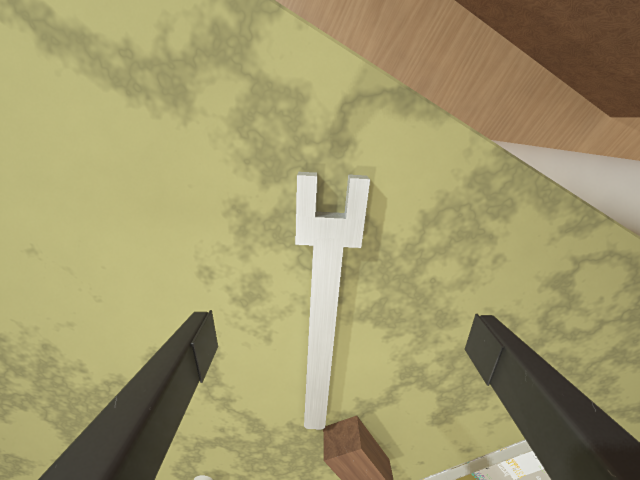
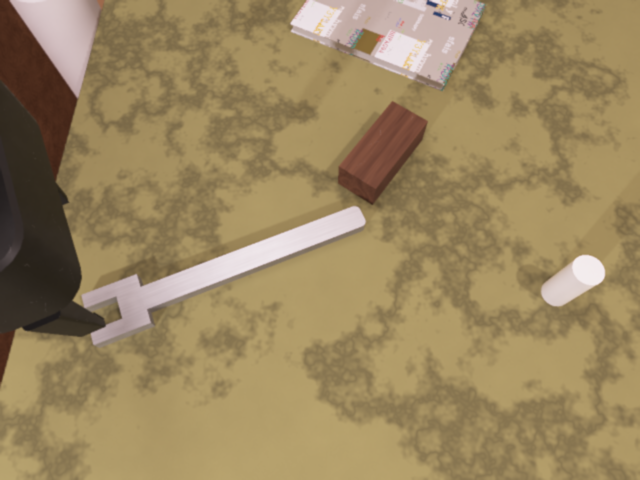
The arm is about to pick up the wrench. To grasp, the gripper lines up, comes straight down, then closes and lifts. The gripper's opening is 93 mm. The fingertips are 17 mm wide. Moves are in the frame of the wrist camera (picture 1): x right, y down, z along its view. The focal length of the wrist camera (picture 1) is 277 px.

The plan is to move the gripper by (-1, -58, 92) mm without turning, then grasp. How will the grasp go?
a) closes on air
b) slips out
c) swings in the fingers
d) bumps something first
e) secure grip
c
